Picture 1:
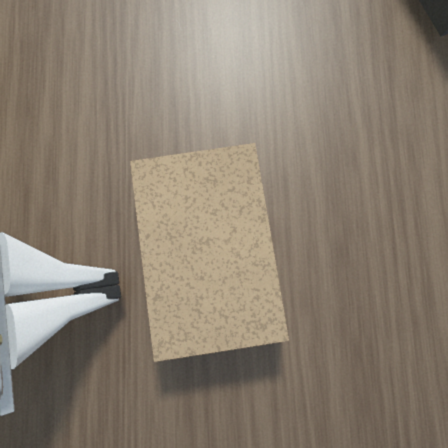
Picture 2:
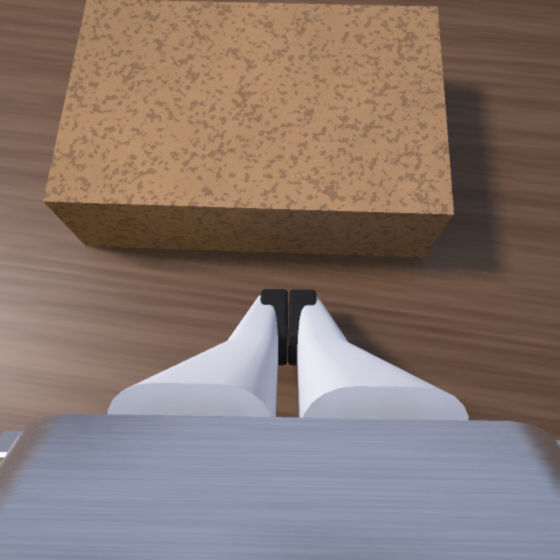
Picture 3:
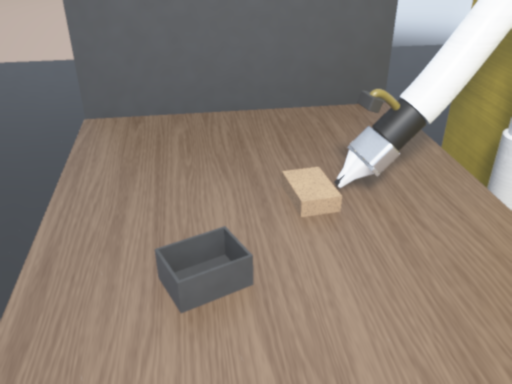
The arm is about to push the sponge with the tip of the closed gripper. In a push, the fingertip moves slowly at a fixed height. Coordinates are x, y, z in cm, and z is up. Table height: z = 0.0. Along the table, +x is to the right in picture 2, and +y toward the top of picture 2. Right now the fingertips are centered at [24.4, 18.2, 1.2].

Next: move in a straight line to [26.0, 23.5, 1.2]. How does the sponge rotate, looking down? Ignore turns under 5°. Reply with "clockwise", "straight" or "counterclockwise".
counterclockwise

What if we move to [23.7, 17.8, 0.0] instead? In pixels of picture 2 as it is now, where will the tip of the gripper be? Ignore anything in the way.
[265, 327]
